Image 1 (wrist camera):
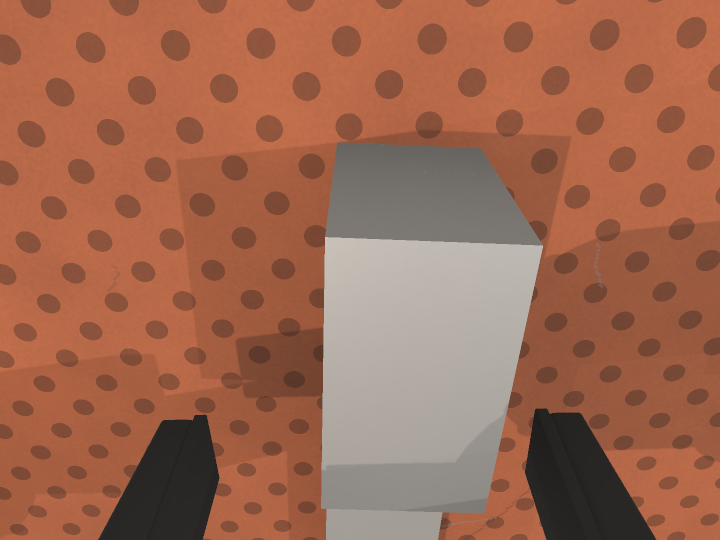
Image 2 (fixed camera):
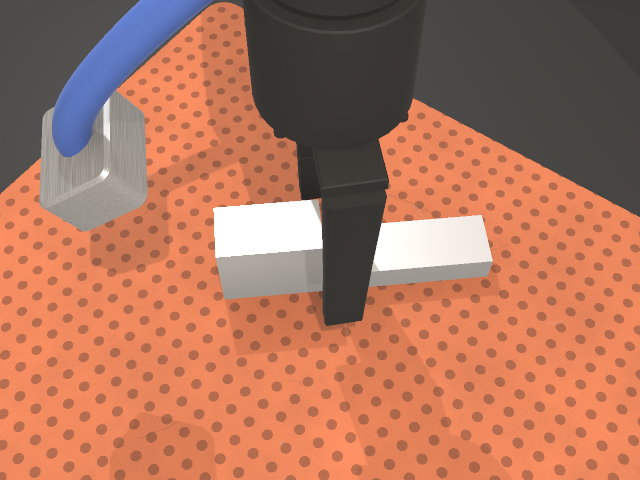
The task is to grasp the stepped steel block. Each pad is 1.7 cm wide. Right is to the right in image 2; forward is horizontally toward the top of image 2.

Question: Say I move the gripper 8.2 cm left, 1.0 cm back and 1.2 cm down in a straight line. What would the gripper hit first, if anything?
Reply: Nothing
